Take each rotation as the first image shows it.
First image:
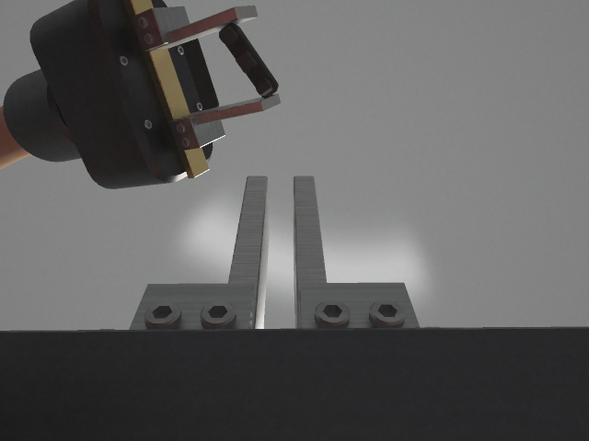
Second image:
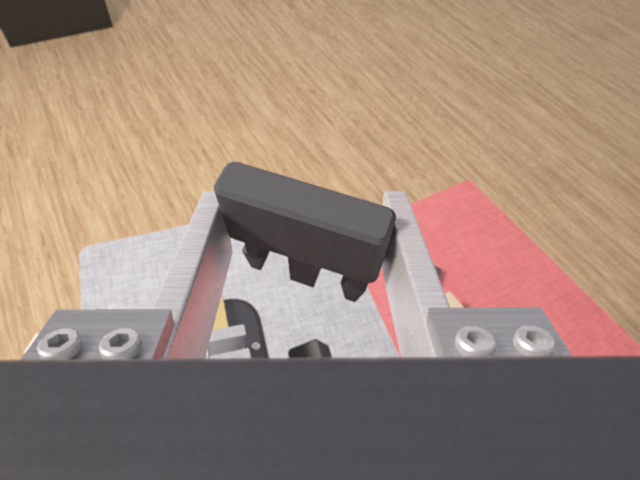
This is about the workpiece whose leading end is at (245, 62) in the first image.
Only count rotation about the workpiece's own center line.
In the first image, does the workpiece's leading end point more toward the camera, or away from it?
Toward
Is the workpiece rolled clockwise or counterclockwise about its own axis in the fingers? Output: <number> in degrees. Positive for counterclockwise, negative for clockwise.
20
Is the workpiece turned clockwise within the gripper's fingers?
No
